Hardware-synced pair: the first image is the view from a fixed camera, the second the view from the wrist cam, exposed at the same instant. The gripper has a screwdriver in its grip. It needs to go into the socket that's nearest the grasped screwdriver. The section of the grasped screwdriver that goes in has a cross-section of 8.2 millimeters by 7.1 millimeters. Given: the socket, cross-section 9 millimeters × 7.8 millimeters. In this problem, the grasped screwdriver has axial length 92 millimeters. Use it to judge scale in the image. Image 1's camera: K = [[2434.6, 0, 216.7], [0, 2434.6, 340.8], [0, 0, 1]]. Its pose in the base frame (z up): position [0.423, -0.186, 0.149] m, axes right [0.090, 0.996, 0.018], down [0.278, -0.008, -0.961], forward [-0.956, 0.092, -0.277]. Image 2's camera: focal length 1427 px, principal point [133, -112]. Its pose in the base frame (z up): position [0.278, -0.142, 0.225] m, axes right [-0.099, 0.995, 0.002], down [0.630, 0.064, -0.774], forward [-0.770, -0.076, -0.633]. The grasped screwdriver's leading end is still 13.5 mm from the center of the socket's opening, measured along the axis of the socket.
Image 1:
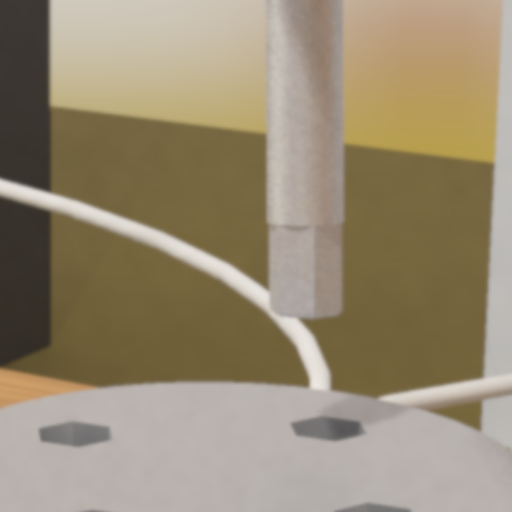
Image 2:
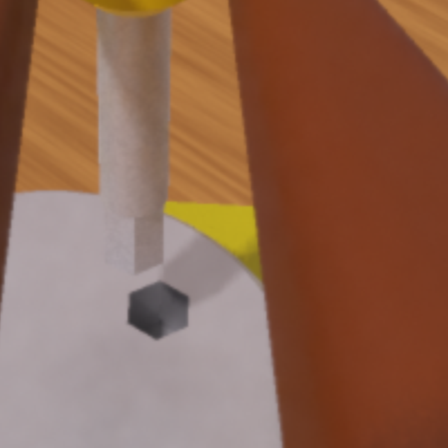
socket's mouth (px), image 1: [328, 428]
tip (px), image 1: [305, 314]
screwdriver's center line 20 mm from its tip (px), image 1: [304, 128]
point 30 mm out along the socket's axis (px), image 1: [336, 161]
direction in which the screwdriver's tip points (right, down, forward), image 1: [0.01, 0.99, 0.15]
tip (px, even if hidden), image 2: [134, 253]
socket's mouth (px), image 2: [158, 309]
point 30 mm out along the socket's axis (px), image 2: [161, 158]
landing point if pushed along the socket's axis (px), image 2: [133, 317]
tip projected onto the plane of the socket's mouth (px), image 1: [302, 433]

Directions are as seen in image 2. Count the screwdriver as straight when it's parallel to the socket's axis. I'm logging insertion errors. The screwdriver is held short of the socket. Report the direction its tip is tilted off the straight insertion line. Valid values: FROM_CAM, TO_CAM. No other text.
TO_CAM

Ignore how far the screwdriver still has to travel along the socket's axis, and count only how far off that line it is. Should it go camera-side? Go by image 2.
No.

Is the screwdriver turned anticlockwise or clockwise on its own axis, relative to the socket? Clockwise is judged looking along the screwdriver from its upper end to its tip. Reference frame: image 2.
anticlockwise

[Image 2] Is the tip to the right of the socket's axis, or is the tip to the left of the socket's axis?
left

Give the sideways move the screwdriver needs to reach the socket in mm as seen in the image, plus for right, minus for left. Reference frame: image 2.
+3.2 mm

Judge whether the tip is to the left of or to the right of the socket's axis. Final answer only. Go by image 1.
left

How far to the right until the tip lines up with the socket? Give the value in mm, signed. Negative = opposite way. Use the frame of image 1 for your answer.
2.8
